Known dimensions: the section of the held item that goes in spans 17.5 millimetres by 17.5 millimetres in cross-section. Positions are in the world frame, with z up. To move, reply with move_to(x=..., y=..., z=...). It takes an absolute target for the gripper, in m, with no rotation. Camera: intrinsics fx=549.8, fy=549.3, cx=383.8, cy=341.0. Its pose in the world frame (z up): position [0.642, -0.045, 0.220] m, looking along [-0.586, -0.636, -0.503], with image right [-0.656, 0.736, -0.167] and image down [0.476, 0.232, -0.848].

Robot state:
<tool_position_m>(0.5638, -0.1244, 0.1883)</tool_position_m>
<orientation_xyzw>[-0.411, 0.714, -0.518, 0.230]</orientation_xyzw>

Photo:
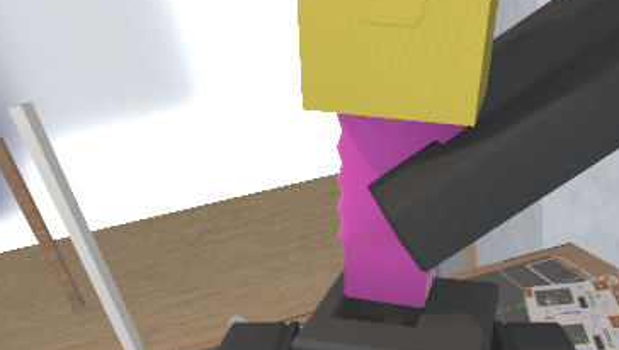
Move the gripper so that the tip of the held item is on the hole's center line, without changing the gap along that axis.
move_to(x=0.5673, y=-0.1237, z=0.1884)
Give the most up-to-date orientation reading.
[-0.411, 0.714, -0.518, 0.230]
